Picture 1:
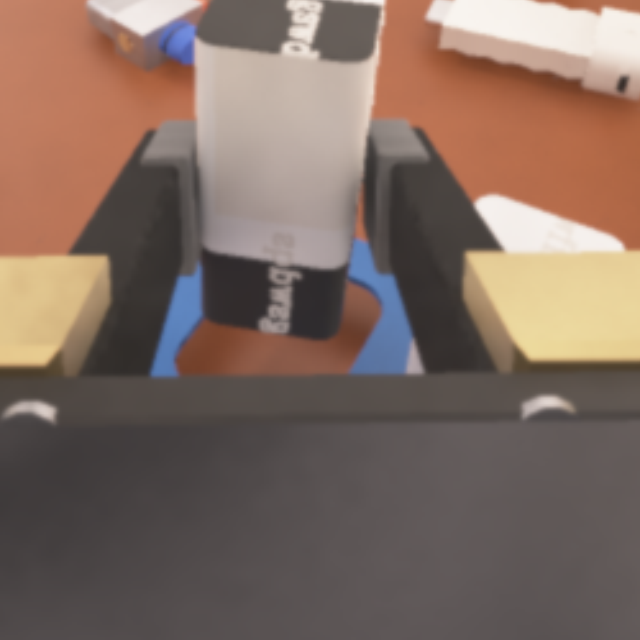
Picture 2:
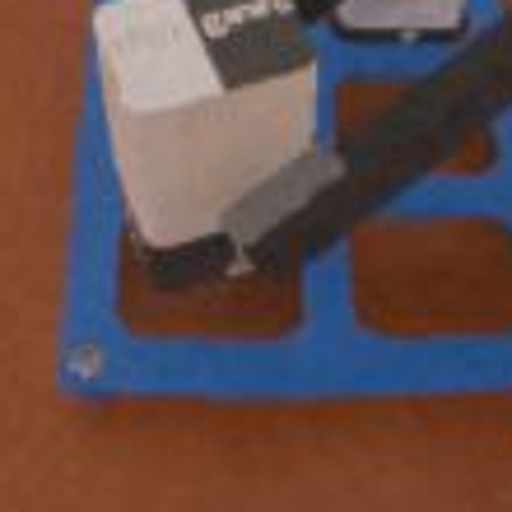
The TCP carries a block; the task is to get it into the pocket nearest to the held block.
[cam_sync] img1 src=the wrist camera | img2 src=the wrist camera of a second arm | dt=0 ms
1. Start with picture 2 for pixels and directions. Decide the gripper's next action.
Tilt the block's tail end 4 deg right, pivoting on its tip. Twist it 19 deg clockwise, as seen from its tail end. Then guide it straight in.
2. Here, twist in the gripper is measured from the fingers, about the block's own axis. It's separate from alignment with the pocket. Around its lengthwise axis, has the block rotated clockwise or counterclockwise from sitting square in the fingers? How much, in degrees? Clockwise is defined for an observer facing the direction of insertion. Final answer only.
Clockwise, 10 deg
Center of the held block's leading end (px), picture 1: (282, 268)
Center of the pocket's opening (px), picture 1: (281, 330)
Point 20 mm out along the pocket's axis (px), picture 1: (282, 263)
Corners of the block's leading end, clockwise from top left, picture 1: (236, 204), (356, 222), (337, 345), (196, 322)
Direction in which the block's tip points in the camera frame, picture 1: [-0.04, 0.78, 0.62]
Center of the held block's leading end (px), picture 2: (213, 226)
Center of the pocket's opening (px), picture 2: (210, 274)
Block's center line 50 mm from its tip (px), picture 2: (204, 55)
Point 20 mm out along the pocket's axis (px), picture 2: (214, 222)
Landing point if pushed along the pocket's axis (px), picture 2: (209, 274)
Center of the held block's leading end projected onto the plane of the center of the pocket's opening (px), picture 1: (281, 330)
